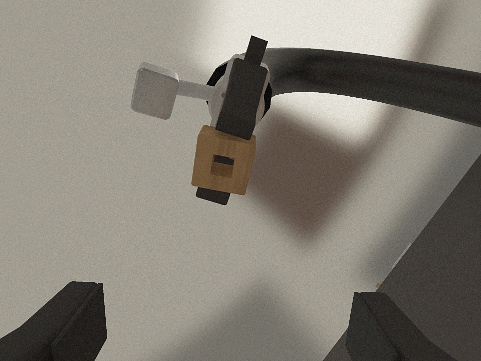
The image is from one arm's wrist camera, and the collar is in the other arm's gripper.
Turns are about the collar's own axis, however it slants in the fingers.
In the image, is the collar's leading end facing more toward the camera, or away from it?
toward
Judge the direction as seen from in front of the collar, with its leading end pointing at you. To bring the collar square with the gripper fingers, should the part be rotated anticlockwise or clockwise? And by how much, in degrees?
clockwise, 7°
